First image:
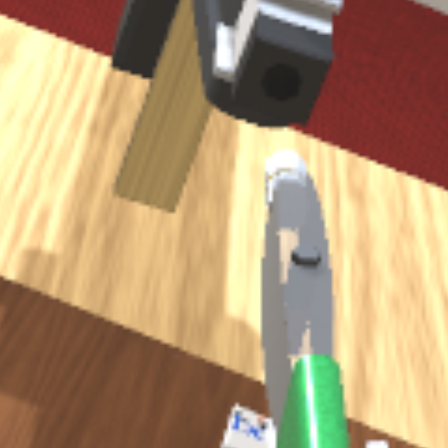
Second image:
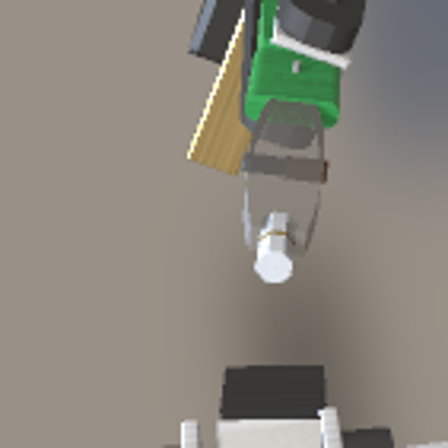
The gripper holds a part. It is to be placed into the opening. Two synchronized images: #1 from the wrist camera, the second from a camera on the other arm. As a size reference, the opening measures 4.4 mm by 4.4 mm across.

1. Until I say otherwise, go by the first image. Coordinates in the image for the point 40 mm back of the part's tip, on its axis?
x=305, y=422
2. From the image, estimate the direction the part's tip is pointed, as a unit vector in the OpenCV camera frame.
[-0.09, -0.41, 0.91]
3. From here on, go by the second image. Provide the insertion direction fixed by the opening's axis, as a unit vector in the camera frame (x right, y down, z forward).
[-0.06, 0.42, -0.91]
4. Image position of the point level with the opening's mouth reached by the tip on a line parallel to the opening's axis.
x=261, y=402
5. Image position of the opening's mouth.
x=278, y=402
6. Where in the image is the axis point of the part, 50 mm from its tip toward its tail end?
x=295, y=80
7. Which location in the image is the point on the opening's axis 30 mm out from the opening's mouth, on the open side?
x=291, y=228
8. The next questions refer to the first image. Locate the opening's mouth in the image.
x=281, y=82
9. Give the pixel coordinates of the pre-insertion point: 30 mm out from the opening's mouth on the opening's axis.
x=278, y=219
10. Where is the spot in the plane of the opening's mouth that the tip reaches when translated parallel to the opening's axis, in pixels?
x=286, y=70
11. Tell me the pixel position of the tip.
x=284, y=167
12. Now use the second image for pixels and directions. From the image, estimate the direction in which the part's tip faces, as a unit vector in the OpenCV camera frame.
[-0.06, 0.37, -0.93]
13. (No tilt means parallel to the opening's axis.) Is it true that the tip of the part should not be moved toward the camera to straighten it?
Yes
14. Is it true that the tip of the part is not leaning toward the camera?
No
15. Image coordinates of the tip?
x=274, y=267
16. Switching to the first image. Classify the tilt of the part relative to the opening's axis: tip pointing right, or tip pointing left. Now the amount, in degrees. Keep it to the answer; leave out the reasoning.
Left, 3 deg
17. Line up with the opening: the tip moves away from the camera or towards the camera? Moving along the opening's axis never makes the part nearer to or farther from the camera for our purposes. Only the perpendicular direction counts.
Away
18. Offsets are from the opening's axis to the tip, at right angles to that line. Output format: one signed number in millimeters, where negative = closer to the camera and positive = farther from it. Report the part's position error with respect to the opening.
-1.4
